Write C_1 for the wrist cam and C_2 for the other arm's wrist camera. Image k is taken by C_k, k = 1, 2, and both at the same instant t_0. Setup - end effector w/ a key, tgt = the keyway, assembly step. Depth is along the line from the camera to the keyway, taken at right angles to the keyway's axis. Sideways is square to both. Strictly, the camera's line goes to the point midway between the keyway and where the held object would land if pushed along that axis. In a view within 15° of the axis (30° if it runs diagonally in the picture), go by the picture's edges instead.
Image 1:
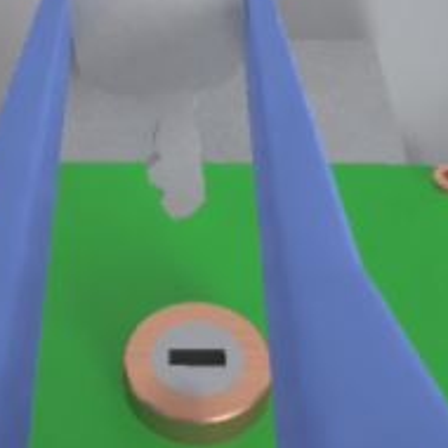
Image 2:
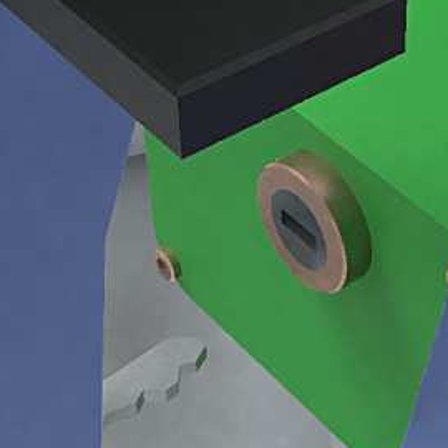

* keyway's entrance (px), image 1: [197, 357]
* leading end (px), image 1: [179, 211]
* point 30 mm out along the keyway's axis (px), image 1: [200, 205]
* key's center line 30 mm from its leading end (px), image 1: [159, 43]
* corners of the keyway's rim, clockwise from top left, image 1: [168, 348], [225, 349], [226, 366], [168, 366]
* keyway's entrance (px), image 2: [298, 229]
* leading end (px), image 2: [201, 347]
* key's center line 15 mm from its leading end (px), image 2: [116, 404]
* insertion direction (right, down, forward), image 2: [0.70, -0.37, 0.61]
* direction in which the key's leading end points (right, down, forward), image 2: [0.63, -0.41, 0.66]
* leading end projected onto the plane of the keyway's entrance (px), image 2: [310, 284]
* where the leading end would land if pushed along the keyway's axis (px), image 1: [178, 308]
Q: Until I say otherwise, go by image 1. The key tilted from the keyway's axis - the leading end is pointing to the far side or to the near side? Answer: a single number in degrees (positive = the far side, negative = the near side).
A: 0
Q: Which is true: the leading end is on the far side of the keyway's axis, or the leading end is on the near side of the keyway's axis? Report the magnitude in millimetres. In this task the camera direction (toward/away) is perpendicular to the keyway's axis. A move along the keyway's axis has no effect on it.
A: far side, 9 mm
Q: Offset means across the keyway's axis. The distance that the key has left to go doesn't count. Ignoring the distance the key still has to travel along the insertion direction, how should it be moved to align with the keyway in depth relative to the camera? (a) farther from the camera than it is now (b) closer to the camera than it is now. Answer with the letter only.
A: b
